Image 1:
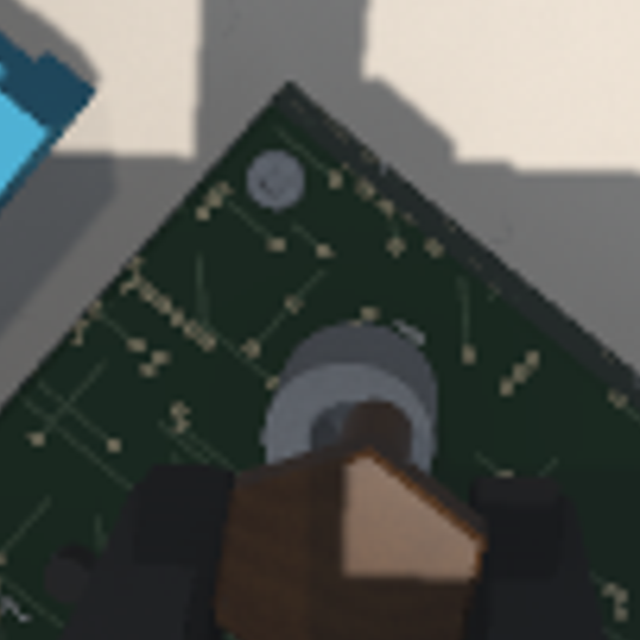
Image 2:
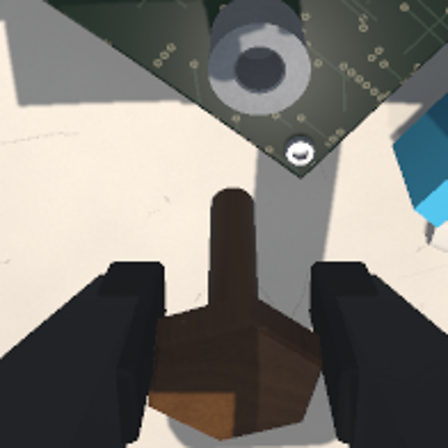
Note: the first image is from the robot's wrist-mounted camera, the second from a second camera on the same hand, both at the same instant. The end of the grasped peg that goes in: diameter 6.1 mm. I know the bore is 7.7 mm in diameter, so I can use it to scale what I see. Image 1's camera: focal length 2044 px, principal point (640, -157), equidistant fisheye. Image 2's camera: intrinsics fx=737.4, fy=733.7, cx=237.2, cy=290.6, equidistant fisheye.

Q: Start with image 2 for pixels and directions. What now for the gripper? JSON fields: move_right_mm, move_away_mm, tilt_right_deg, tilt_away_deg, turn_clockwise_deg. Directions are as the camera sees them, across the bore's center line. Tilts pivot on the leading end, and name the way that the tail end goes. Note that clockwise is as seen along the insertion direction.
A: {"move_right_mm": 4.6, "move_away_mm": -9.5, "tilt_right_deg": 0, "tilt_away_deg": -1, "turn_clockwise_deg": 0}
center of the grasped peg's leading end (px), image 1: (377, 432)
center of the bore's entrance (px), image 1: (348, 442)
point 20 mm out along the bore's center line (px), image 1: (331, 515)
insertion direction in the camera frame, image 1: [-0.06, -0.04, 1.00]
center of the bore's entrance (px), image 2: (259, 70)
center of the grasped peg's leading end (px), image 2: (232, 205)
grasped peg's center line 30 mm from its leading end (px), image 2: (233, 363)
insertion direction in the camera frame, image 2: [0.00, -0.66, 0.75]
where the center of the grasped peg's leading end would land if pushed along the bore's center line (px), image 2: (232, 122)
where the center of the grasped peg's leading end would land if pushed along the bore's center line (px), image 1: (393, 351)

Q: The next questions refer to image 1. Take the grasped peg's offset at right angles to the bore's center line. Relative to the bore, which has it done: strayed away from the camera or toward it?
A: toward

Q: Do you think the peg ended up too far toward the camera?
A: Yes
